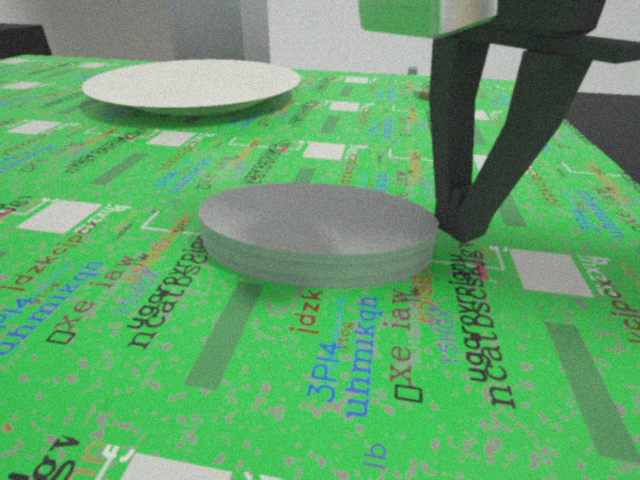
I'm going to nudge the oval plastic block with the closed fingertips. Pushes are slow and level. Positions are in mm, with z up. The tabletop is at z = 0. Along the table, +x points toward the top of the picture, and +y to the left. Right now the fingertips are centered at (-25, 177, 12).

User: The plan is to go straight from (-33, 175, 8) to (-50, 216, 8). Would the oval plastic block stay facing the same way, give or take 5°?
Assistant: No.
